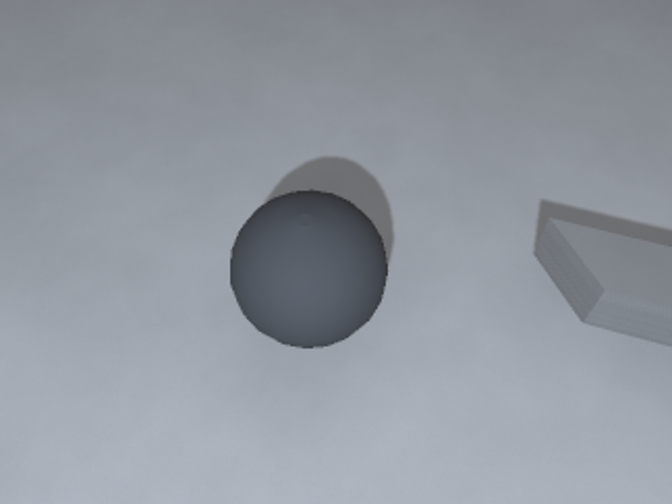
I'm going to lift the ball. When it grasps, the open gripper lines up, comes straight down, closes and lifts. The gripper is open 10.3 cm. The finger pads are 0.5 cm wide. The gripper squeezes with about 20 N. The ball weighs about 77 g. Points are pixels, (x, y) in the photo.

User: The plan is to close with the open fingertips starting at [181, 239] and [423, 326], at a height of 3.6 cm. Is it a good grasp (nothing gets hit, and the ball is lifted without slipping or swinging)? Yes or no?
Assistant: Yes
